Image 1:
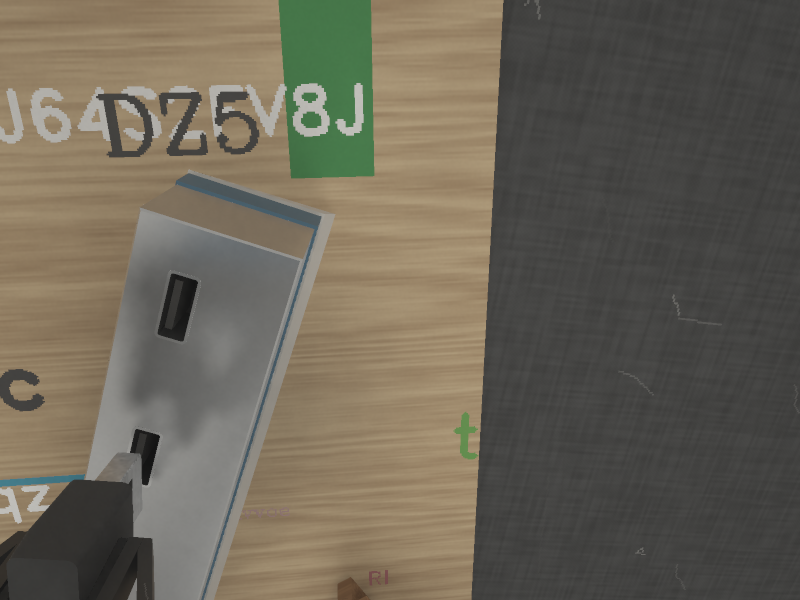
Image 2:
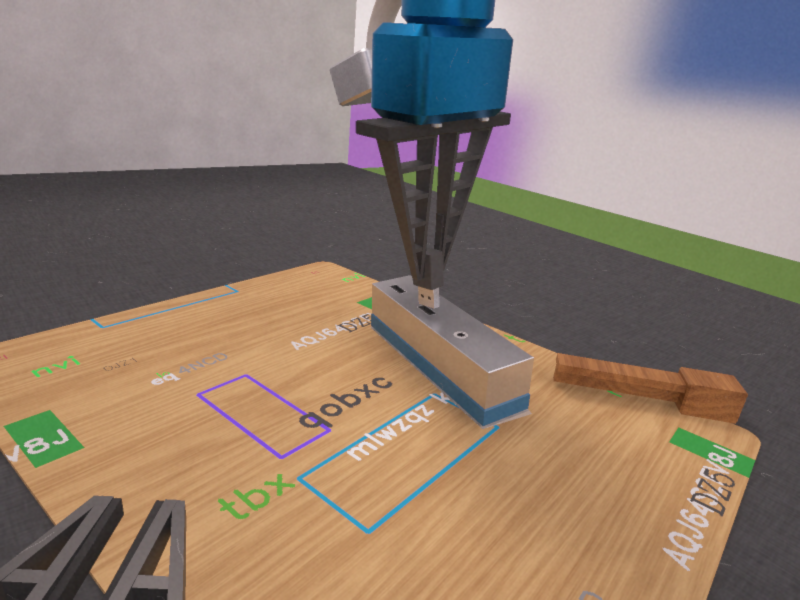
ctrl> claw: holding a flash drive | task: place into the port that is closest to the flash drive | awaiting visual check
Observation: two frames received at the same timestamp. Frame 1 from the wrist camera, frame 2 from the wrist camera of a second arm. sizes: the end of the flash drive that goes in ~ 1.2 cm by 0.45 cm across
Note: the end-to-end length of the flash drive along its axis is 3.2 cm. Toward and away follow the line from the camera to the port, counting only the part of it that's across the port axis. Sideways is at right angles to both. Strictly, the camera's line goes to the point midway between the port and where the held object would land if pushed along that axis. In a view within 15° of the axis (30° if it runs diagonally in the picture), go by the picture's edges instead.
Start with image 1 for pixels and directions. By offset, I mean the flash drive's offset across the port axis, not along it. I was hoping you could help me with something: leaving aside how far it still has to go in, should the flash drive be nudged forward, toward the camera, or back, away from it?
forward
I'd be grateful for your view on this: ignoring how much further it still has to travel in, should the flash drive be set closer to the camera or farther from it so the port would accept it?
closer
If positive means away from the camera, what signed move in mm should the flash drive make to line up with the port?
-2.4 mm
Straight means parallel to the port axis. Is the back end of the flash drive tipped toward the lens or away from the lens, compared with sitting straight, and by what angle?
Toward the lens, 4.8°
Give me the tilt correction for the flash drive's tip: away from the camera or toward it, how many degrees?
Toward the camera, 4.8°
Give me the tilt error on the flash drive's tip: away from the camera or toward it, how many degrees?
Away from the camera, 4.8°
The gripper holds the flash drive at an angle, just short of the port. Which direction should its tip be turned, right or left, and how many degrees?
Left, 2.9 degrees
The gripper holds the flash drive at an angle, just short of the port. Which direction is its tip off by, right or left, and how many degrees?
Right, 2.9 degrees
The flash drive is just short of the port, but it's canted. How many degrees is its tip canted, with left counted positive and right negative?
-2.9°
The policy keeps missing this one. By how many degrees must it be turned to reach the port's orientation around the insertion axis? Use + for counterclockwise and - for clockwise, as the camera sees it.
-14.0°
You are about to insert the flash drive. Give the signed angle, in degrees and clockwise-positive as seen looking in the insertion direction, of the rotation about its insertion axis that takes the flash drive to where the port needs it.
+14.0°
